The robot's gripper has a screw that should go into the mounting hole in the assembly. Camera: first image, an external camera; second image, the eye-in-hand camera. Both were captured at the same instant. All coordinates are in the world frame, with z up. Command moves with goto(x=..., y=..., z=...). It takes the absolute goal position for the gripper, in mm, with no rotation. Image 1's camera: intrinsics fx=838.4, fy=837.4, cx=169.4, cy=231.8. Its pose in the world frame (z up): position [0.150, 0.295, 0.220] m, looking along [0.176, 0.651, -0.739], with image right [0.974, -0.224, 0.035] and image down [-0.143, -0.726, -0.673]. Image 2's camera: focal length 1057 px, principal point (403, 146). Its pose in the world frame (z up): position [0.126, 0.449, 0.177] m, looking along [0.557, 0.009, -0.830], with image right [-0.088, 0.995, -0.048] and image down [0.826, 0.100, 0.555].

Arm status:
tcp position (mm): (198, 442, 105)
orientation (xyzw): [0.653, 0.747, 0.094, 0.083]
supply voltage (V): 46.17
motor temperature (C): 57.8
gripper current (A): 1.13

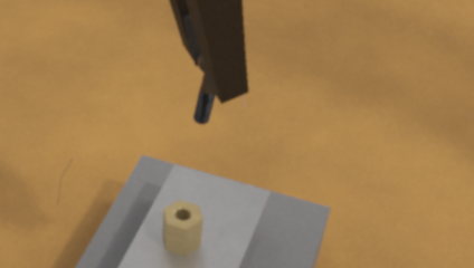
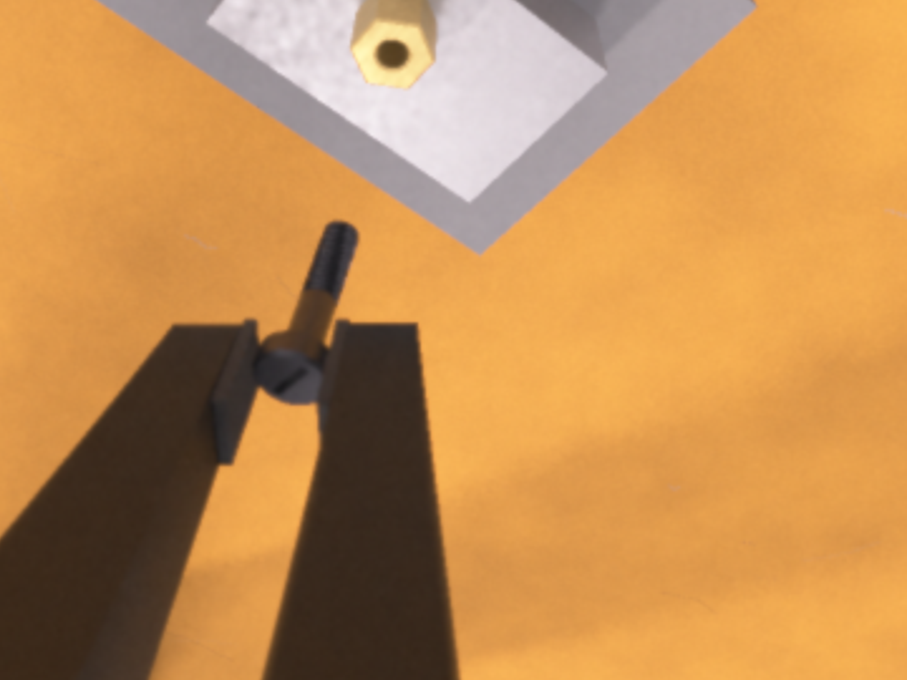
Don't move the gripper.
goto(x=198, y=442, z=105)

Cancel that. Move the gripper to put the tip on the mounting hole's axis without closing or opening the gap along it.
goto(x=196, y=445, z=105)
